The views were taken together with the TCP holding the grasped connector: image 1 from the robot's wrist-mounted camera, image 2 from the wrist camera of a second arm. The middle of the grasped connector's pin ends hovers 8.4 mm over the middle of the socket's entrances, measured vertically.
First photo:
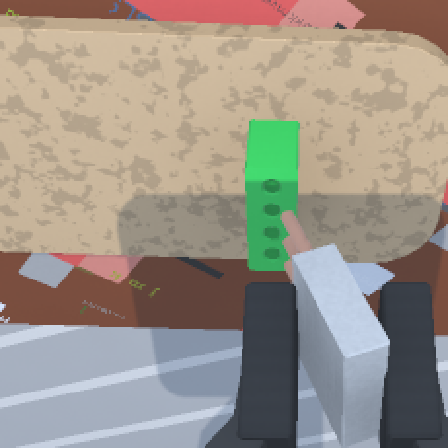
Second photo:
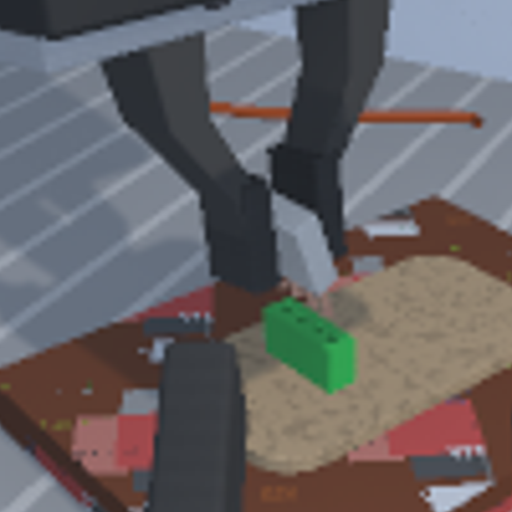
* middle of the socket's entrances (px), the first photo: (271, 222)
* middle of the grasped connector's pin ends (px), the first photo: (289, 252)
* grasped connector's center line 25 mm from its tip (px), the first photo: (353, 377)
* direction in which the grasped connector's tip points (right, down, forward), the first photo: [-0.37, -0.70, 0.61]
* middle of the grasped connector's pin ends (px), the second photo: (305, 299)
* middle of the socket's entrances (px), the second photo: (309, 323)
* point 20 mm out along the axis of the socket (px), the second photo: (310, 244)
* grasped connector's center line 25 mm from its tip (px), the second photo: (274, 217)
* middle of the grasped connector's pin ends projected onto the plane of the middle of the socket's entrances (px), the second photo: (305, 332)
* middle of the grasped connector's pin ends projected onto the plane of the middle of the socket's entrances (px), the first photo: (291, 213)
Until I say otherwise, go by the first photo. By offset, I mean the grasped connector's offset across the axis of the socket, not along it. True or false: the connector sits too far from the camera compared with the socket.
False
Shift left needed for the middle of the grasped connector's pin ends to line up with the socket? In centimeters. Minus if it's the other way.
0.30
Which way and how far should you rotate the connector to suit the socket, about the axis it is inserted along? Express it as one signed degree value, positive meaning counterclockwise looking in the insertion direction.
-3°
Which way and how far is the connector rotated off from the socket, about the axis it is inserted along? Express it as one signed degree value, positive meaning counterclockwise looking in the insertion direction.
+3°
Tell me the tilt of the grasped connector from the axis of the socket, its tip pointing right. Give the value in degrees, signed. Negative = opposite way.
-21
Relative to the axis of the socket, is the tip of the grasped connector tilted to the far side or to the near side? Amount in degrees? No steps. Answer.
far side, 3°
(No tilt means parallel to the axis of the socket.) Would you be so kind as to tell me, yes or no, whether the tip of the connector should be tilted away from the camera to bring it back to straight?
No
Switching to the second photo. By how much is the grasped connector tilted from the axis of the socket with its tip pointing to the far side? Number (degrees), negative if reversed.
16
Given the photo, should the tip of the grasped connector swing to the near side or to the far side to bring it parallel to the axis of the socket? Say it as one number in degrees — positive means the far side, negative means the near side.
-16
